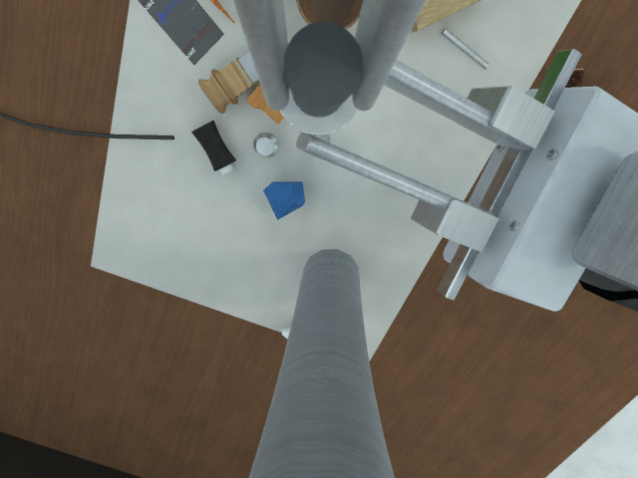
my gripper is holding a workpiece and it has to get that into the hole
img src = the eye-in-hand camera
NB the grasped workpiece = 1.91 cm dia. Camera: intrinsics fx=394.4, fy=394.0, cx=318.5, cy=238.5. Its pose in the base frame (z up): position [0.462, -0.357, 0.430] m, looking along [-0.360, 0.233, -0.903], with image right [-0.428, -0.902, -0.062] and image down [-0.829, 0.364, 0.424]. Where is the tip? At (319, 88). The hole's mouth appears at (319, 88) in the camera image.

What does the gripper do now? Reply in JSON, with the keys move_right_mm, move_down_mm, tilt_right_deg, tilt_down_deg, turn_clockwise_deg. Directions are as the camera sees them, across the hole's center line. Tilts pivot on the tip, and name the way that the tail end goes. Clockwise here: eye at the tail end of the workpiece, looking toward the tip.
{"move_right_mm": 0.0, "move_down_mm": 0.0, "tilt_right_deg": 0, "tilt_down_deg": 0, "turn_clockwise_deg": 0}
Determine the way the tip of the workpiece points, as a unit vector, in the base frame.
[-0.13, 0.16, -0.98]
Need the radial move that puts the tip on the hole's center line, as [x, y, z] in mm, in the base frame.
[0.0, 0.0, 0.0]
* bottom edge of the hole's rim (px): (319, 117)
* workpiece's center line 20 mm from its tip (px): (320, 80)
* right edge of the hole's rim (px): (346, 88)
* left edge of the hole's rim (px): (291, 88)
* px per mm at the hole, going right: 2.8
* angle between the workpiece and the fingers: 14 deg
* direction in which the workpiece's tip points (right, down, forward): [-0.02, -0.25, 0.97]
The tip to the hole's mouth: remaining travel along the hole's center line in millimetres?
Hard to tell when looking along the axis: roughly 0 to 7 mm. A side view would settle it.
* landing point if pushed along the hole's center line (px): (319, 88)
